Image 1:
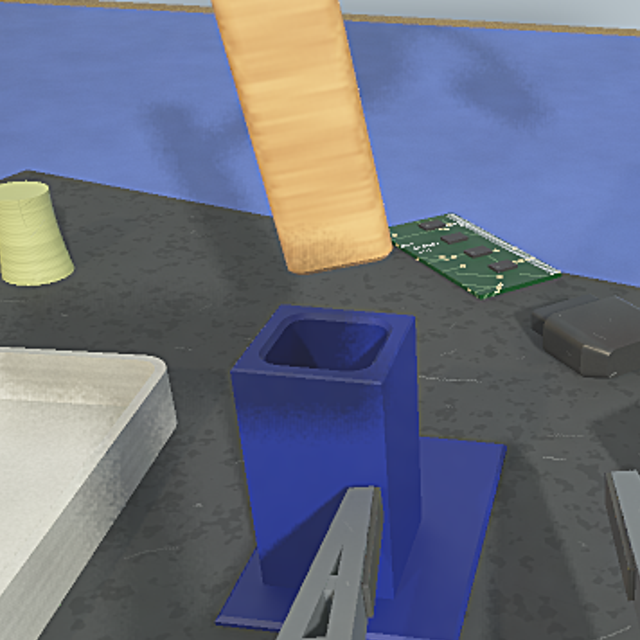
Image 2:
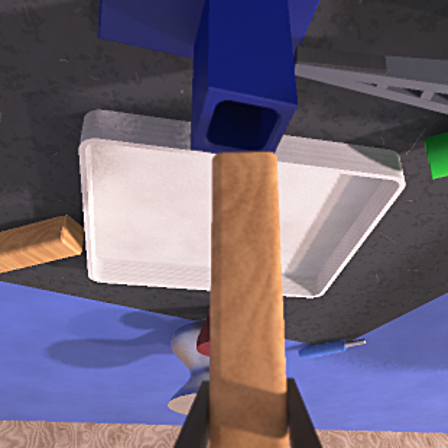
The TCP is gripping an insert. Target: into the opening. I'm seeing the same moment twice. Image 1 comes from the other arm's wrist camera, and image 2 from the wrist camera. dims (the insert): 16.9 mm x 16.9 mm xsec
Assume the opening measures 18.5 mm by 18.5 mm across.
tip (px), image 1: (340, 250)
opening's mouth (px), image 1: (327, 340)
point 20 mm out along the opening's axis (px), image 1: (317, 229)
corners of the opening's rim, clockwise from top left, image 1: (292, 313), (391, 321), (366, 370), (257, 360)
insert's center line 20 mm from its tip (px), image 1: (309, 127)
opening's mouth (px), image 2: (241, 129)
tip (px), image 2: (245, 166)
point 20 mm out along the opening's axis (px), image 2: (242, 184)
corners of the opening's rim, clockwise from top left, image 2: (217, 99), (282, 112), (262, 155), (203, 144)
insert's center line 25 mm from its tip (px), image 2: (246, 253)
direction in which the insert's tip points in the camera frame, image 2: [-0.02, -0.93, 0.36]
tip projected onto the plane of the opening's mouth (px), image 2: (243, 120)
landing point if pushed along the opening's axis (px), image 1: (347, 341)
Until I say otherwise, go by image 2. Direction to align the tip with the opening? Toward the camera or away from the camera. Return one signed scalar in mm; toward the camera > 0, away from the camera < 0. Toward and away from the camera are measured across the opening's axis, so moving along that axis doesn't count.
-3.4
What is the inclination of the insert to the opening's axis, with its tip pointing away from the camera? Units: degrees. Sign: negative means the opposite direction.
-9
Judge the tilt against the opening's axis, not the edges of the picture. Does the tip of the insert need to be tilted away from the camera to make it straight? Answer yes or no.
yes
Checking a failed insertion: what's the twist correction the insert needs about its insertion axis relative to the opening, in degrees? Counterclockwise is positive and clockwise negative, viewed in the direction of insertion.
-18°
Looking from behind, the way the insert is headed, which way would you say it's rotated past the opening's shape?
Counterclockwise.
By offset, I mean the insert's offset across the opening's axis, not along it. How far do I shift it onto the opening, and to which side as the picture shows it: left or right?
0.8 mm to the left
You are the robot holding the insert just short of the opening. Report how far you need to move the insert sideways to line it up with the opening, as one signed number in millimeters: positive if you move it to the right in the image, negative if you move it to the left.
-0.8 mm
